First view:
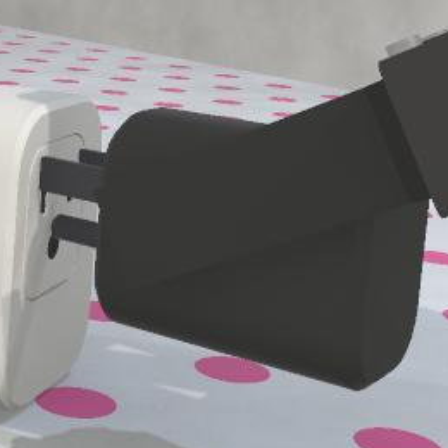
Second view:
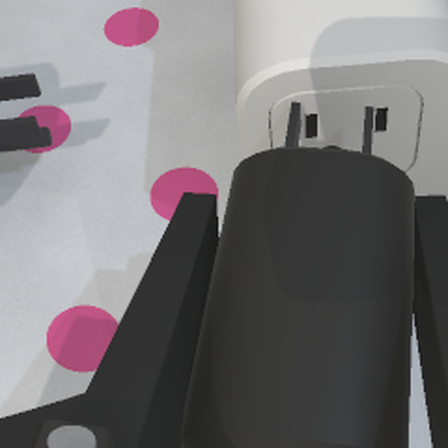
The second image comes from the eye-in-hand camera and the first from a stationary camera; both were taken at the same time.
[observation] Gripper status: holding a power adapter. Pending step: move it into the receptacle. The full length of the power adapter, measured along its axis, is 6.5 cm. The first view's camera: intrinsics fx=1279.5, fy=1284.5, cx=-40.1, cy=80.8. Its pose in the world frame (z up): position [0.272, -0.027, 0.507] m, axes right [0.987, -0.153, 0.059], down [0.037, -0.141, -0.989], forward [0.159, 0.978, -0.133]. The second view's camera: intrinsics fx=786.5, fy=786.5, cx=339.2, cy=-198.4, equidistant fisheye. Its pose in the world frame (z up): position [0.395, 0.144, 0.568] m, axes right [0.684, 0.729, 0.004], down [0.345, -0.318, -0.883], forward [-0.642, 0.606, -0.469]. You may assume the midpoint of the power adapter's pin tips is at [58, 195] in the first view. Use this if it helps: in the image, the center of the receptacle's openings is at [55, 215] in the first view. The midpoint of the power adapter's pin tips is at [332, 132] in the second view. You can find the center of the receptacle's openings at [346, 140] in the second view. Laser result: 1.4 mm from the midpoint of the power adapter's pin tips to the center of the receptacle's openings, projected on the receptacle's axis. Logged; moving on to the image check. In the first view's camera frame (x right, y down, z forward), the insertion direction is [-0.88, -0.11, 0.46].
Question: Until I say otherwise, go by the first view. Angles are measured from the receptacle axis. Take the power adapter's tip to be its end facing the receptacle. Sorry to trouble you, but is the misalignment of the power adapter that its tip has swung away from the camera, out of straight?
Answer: Yes

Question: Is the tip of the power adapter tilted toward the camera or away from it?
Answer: away

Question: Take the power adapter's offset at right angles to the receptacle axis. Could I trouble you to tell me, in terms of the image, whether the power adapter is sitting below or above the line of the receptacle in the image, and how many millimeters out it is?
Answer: Above, 3.9 mm

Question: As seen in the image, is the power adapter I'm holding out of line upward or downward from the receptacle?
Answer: upward
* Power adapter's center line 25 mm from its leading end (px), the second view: [320, 250]

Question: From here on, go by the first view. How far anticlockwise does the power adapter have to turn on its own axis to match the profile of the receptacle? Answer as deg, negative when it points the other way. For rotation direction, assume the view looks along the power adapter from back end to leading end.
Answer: 0.0

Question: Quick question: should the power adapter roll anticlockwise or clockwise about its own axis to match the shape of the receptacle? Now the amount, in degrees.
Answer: 0.0°

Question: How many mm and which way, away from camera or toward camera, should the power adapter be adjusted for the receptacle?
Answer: 3.6 mm away from the camera.

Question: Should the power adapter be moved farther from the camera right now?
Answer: Yes
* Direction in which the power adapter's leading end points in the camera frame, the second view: [0.08, -0.47, 0.88]
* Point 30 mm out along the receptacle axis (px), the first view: [207, 242]
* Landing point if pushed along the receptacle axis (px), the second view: [332, 126]
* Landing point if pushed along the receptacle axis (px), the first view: [51, 194]

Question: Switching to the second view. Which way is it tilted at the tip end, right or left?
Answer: right

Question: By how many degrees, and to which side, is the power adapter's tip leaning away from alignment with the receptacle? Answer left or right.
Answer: 10.9 degrees, right
